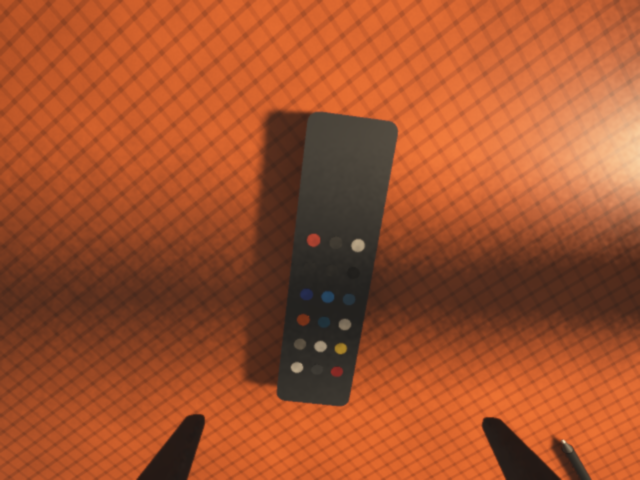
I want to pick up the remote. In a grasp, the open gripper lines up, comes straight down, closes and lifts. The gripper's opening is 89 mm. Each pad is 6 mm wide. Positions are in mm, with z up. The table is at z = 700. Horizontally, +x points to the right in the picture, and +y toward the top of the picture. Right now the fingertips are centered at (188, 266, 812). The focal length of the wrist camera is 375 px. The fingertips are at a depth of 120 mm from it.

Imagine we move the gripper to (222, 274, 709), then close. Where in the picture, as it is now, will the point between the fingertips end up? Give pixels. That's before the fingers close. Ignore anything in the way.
(391, 275)

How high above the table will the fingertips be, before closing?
9 mm

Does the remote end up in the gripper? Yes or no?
No
